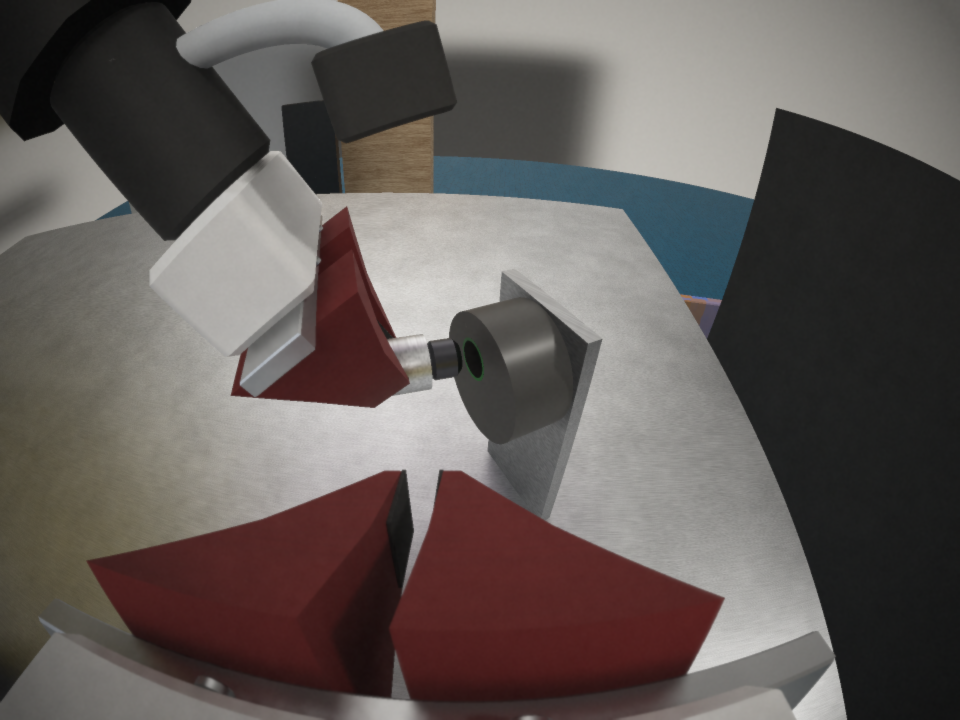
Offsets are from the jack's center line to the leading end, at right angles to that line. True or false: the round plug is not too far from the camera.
True
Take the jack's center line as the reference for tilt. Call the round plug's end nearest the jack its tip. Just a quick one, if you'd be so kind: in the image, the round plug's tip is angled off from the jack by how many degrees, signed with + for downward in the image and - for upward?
+8°
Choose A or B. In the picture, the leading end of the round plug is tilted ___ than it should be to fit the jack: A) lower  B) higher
A
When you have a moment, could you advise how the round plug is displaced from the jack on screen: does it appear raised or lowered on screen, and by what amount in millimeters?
Raised, 3.0 mm
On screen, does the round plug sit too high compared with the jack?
Yes
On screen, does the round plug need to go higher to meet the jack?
No
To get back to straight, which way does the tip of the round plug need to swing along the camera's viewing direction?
Away from the camera
